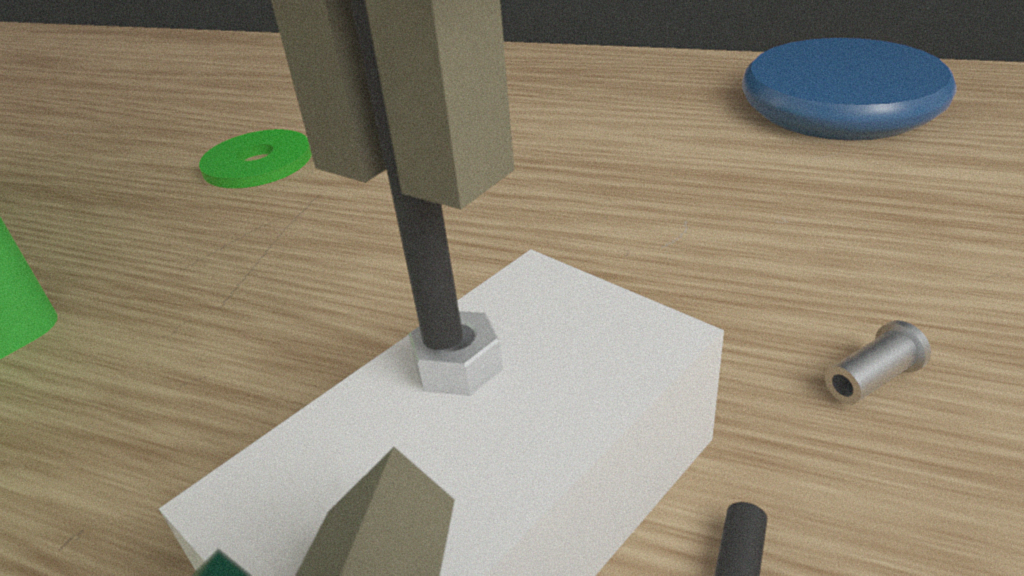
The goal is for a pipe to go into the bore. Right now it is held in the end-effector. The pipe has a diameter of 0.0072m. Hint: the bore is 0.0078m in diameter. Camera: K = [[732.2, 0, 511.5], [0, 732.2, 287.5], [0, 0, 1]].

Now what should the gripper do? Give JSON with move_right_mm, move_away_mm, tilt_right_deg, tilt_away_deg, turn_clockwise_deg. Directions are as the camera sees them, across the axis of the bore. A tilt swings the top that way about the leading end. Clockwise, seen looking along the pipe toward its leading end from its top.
{"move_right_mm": 1.8, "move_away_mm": 1.9, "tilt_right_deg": 0, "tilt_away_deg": 0, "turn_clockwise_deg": 0}
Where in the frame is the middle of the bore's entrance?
(452, 335)
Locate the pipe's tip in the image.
(442, 336)
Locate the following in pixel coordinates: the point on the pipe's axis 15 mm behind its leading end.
(429, 266)
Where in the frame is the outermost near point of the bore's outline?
(455, 349)
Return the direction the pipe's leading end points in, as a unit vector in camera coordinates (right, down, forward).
[0.09, 0.80, 0.59]
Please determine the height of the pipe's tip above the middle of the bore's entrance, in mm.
1.8 mm
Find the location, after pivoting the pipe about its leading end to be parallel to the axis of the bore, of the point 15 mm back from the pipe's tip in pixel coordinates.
(429, 266)
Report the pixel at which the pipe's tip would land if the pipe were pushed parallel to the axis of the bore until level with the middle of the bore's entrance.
(444, 344)
